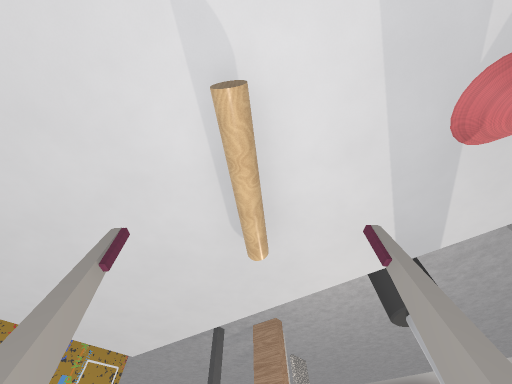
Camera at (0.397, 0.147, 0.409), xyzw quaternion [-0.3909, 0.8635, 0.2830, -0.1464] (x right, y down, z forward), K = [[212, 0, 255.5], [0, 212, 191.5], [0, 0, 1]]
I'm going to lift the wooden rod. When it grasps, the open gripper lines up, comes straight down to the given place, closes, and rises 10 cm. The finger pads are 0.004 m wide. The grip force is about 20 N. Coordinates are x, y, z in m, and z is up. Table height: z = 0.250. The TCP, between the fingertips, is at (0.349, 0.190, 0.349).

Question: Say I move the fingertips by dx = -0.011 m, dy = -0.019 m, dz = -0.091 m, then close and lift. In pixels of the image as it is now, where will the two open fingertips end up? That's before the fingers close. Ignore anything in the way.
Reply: (211, 133) and (340, 133)

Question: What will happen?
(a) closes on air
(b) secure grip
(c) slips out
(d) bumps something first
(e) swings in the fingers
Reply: b
